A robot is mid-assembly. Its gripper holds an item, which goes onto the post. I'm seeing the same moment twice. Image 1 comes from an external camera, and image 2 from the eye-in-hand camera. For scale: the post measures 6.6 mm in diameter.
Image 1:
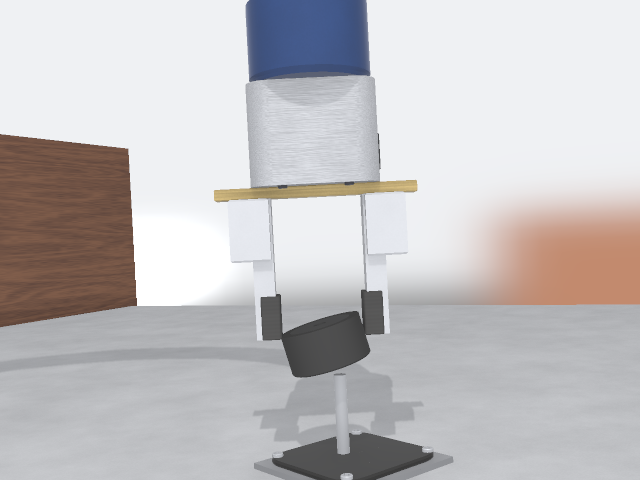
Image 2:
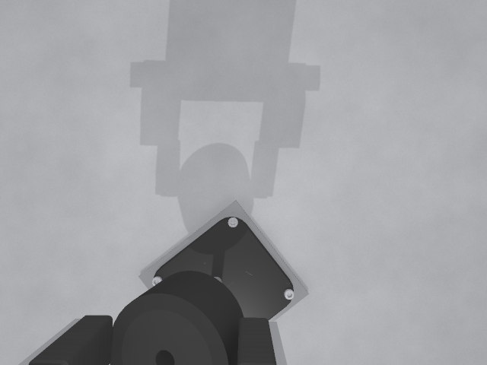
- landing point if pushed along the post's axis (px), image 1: (332, 374)
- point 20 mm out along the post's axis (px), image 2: (197, 352)
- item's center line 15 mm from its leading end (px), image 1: (323, 336)
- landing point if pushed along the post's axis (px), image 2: (197, 315)

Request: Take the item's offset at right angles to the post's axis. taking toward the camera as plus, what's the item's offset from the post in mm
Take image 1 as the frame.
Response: -1.8 mm

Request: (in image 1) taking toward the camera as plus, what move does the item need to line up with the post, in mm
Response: +1.8 mm
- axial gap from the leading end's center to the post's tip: 5.6 mm
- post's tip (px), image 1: (339, 374)
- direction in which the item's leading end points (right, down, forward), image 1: [0.30, 0.95, 0.03]

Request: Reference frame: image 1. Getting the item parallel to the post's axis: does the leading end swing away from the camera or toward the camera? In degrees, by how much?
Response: 1 deg toward

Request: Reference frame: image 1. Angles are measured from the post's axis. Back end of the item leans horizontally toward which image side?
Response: Left

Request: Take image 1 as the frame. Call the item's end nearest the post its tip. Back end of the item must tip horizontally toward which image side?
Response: Right
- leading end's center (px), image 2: (194, 323)
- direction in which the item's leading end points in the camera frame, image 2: [0.25, 0.00, 0.97]
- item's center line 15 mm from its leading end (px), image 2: (175, 347)
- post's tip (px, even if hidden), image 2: (205, 320)
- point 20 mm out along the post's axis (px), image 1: (337, 336)

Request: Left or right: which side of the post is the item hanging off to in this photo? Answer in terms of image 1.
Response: left
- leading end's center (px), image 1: (331, 363)

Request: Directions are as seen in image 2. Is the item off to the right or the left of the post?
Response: It's off to the left.

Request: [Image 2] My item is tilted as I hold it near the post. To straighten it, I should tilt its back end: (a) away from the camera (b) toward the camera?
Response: b

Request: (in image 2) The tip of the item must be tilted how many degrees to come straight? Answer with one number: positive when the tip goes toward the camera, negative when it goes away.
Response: -5°
